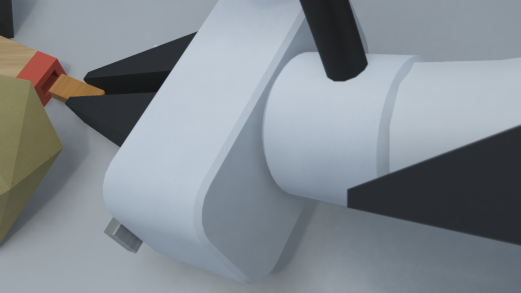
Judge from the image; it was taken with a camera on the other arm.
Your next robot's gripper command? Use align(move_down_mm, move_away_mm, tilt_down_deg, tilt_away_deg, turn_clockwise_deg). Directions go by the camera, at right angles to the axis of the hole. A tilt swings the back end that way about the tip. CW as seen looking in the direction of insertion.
align(0.0, -0.1, 0, 0, 0)
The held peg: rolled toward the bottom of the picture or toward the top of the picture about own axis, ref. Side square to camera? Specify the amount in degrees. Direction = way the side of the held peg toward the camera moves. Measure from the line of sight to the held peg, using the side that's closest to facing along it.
up, 22.6°
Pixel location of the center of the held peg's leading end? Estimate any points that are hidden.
(56, 85)
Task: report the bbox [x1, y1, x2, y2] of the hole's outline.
[41, 70, 59, 95]
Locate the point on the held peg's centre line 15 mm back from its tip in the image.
(80, 95)
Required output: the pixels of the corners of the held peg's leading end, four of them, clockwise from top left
(60, 74), (64, 80), (52, 96), (48, 90)
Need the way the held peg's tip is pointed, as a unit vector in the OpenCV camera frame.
[-0.90, -0.36, 0.24]
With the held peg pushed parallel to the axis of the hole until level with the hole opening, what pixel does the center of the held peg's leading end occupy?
(50, 82)
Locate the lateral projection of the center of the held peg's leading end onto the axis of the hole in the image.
(56, 85)
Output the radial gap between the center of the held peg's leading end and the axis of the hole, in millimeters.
0 mm
